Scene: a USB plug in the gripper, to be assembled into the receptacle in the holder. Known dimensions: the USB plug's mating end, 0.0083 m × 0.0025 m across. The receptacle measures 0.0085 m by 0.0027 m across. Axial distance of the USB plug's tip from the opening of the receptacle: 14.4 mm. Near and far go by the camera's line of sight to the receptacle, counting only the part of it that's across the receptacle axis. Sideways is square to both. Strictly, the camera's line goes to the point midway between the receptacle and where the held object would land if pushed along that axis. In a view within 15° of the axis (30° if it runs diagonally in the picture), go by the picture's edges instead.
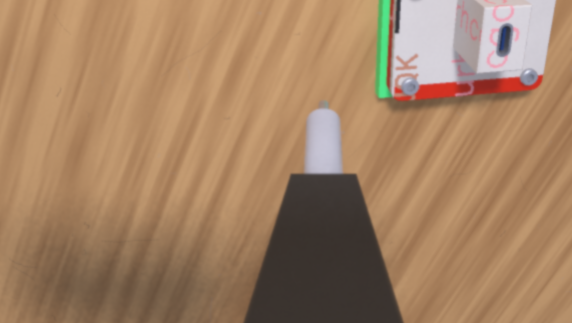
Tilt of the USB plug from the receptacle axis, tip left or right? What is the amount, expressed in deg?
right, 8°
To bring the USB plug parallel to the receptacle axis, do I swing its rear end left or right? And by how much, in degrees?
right, 8°
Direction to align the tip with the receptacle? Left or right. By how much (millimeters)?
right, 49 mm
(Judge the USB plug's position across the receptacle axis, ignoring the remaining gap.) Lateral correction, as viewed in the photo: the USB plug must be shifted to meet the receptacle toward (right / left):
Right
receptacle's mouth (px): (504, 40)
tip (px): (323, 114)
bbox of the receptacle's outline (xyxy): [498, 25, 510, 54]
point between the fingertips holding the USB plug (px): (323, 212)
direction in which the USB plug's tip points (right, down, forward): [0.00, -0.42, 0.91]
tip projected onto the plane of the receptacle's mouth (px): (314, 87)
